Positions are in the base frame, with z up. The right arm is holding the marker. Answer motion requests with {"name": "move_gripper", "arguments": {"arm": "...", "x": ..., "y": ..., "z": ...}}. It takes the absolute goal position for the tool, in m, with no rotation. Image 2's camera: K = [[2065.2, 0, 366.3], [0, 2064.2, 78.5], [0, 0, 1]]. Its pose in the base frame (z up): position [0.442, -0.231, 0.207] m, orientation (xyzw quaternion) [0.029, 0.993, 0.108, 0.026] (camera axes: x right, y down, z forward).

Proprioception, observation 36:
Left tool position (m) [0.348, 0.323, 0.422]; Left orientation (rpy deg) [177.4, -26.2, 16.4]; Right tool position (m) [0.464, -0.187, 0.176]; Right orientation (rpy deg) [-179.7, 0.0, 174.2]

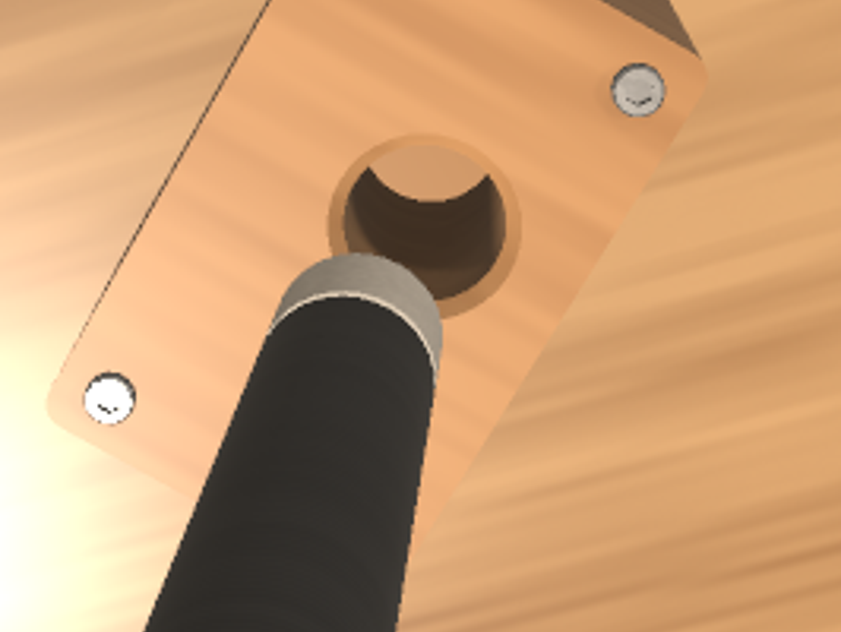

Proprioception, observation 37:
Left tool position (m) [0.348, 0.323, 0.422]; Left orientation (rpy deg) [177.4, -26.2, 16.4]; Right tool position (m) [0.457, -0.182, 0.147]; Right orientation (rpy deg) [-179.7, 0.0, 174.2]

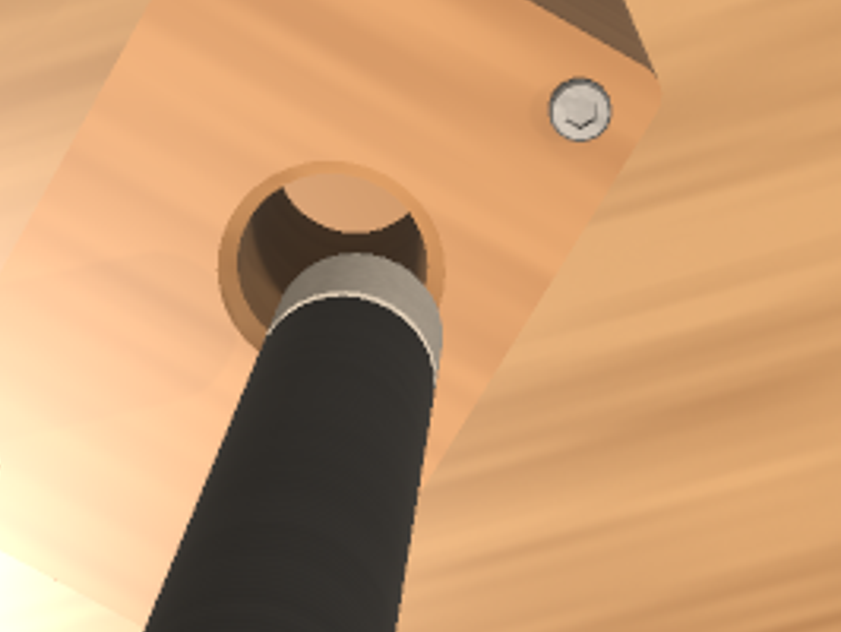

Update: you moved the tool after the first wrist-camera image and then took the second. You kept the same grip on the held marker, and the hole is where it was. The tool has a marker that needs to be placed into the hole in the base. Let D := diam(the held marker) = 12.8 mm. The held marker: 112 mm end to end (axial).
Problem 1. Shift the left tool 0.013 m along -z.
{"name": "move_gripper", "arguments": {"arm": "left", "x": 0.348, "y": 0.323, "z": 0.409}}

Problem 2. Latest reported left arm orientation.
[177.4, -26.2, 16.4]

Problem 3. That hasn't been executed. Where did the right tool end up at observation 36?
[0.464, -0.187, 0.176]
